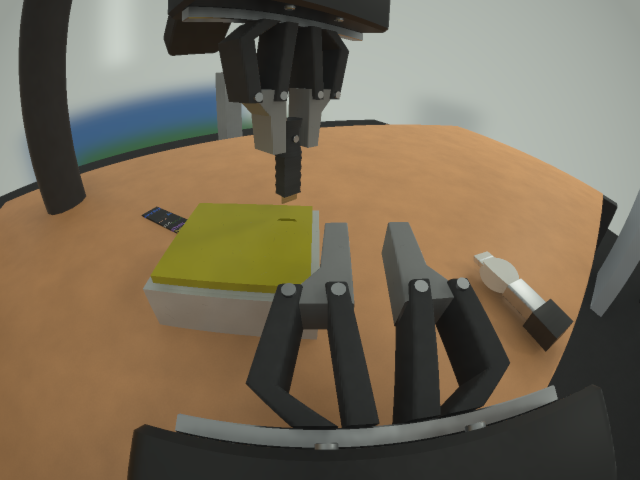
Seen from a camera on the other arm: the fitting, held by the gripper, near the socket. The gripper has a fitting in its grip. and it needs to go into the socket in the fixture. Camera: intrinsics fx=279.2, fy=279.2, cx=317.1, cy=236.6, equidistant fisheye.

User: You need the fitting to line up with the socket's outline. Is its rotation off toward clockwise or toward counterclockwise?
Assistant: It's off toward counterclockwise.
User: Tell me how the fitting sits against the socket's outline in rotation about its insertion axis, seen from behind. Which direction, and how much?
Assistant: Counterclockwise, 45 degrees
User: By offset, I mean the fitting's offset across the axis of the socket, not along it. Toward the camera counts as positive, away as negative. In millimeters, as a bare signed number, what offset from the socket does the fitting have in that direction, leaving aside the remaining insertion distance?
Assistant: -6
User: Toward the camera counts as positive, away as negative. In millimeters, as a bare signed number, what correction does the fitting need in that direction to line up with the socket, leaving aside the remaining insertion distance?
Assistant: 6
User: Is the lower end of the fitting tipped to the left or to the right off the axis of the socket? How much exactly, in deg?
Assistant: 0°
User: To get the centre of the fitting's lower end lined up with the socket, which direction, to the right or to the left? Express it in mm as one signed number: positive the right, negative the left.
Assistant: -1
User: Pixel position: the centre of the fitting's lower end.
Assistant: (288, 200)
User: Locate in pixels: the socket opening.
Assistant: (287, 219)
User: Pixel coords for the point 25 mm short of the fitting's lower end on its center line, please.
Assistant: (288, 164)
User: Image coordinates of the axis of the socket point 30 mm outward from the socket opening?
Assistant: (287, 176)
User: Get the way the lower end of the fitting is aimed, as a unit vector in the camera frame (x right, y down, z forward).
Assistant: [-0.05, 0.84, 0.54]
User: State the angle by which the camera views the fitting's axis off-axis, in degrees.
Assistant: 65
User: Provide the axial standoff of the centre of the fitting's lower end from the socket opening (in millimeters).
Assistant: 10
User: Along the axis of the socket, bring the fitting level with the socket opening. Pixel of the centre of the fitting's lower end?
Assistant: (288, 214)
